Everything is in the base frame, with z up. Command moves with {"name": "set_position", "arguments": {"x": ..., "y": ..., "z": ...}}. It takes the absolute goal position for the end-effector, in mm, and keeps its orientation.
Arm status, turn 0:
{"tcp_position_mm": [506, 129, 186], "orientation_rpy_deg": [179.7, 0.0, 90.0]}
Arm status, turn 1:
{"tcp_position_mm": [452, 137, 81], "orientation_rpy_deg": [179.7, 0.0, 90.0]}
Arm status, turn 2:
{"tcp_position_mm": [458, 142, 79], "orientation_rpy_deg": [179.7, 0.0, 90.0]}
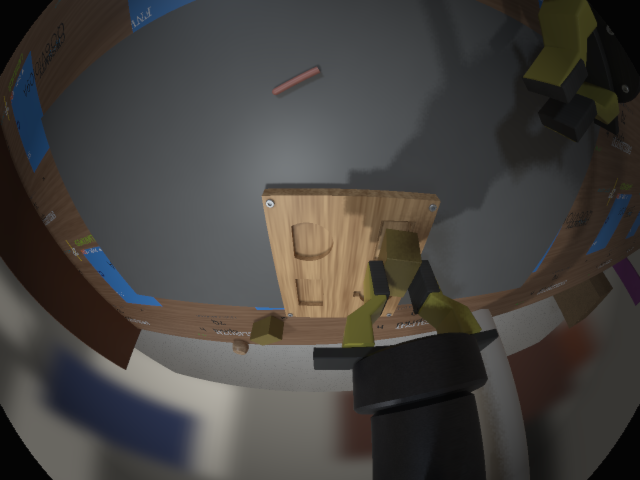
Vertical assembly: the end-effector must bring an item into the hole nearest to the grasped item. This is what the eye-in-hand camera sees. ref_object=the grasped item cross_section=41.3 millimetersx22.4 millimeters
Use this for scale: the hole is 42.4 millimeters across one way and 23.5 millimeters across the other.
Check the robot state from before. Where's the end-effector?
[458, 142, 79]
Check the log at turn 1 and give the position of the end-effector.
[452, 137, 81]
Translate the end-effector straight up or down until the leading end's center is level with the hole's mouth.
{"name": "set_position", "arguments": {"x": 458, "y": 142, "z": 67}}
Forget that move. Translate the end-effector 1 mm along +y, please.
{"name": "set_position", "arguments": {"x": 458, "y": 143, "z": 79}}
